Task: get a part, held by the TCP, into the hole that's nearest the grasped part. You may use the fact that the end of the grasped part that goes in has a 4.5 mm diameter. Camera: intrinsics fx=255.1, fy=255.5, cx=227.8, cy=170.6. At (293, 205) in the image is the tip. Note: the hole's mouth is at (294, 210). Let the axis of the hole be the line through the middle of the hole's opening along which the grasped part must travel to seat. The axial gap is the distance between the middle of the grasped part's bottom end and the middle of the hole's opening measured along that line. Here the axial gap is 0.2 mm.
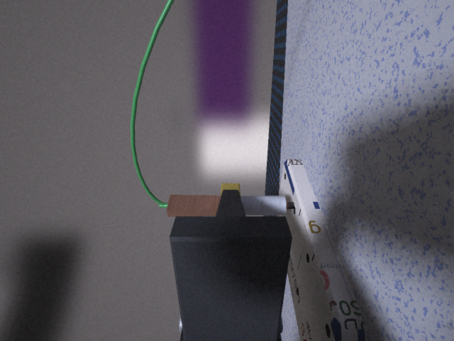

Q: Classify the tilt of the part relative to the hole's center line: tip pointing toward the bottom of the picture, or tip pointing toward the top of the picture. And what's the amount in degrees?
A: 0.0°
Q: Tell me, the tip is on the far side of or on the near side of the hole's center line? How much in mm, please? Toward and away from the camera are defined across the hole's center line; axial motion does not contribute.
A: Can't tell exactly from this view: probably between 3 mm to the near side and 8 mm to the far side. A closer look or another angle would help.
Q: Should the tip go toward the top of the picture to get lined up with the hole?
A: no
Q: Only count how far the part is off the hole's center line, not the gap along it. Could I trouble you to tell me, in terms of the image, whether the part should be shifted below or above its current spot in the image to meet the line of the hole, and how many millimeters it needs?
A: Below, 3 mm
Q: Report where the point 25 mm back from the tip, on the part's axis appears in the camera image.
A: (253, 205)
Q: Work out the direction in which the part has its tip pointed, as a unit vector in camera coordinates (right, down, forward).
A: [1.00, 0.00, -0.01]
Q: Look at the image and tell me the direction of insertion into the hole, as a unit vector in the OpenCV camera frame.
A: [1.00, 0.00, -0.01]
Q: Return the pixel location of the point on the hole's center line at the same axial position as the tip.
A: (294, 210)
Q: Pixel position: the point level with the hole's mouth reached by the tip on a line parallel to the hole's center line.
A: (293, 205)
